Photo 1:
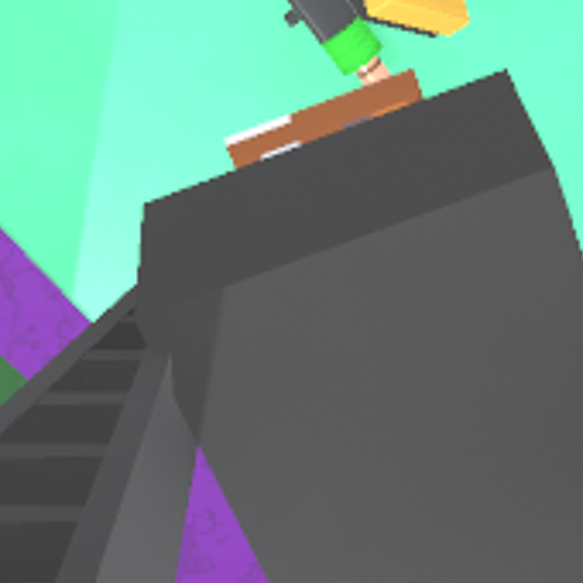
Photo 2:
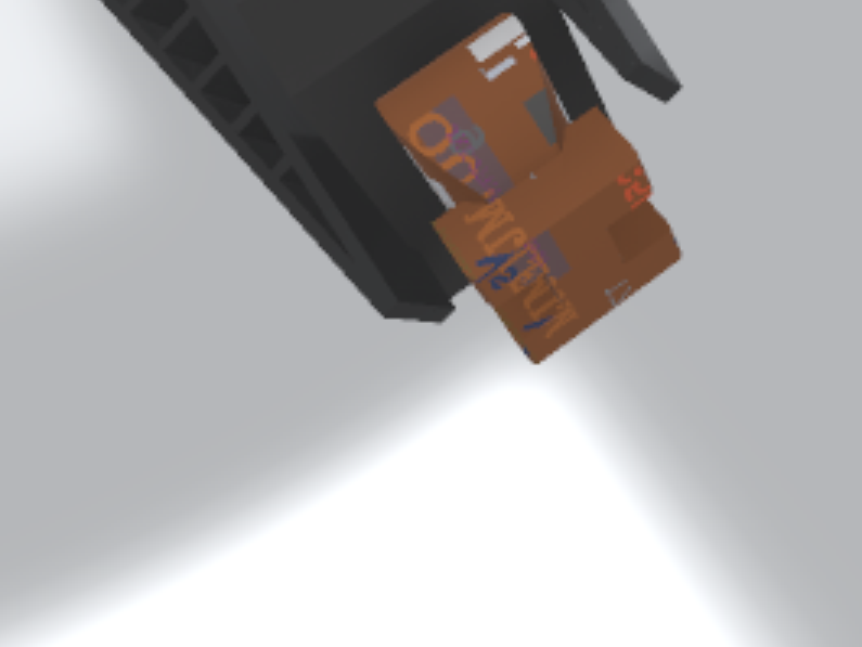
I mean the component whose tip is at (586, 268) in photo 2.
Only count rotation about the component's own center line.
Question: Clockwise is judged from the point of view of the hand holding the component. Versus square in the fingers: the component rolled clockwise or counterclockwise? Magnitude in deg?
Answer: counterclockwise, 20°
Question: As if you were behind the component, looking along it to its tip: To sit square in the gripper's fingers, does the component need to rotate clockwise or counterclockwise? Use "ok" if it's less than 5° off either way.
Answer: clockwise
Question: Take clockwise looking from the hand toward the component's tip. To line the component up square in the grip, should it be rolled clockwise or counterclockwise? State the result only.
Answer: clockwise
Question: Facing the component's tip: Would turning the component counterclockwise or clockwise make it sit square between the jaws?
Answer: counterclockwise
